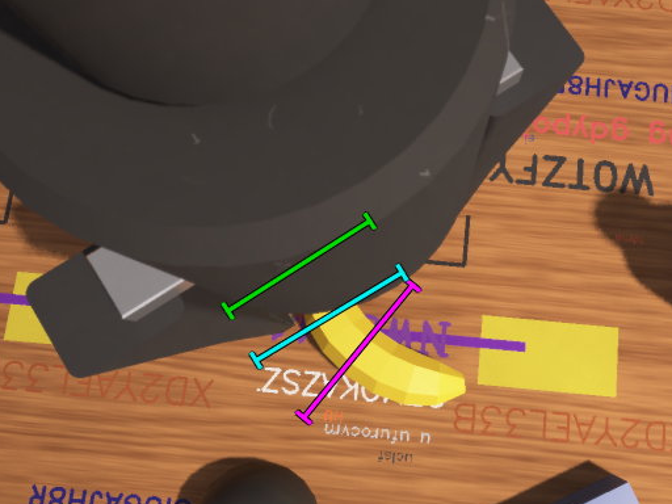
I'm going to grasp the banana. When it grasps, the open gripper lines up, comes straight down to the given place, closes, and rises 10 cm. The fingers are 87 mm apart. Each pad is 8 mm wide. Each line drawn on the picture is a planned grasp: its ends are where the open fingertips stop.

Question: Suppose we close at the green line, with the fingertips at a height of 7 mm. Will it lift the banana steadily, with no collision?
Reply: No.
